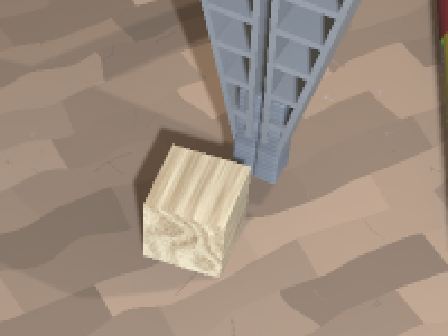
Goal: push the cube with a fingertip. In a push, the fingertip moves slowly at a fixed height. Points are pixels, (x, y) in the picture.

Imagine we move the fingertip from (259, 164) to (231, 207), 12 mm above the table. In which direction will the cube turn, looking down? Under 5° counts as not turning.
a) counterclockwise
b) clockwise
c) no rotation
b
